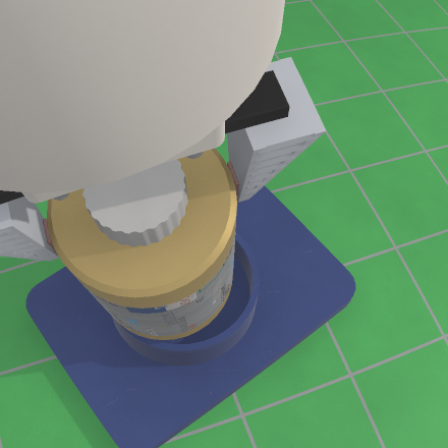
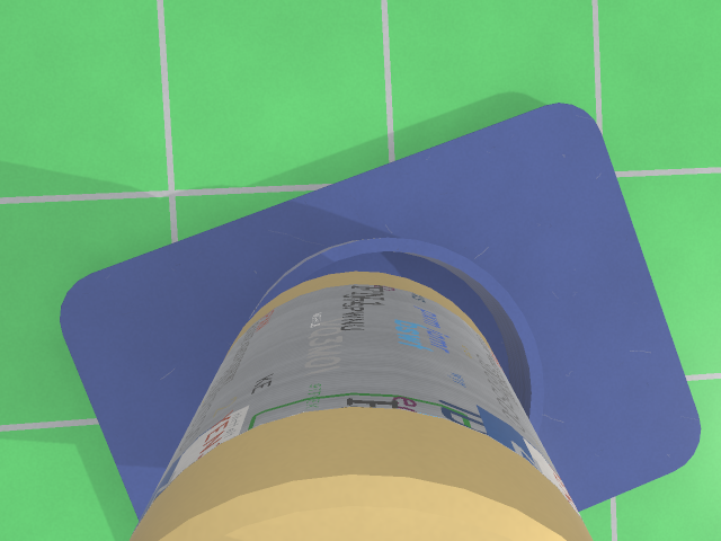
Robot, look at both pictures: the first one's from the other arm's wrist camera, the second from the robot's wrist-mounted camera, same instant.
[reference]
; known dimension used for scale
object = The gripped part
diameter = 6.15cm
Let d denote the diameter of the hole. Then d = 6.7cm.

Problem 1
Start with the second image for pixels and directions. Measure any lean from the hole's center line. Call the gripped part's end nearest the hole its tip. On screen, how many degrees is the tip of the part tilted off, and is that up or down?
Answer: 11°, up

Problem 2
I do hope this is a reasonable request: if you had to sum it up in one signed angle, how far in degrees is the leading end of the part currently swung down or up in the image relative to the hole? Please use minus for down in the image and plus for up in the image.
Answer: +11°

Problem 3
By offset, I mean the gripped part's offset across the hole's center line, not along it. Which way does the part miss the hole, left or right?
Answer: left

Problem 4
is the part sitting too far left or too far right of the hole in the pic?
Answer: too far left

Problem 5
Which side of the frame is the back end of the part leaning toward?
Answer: Left
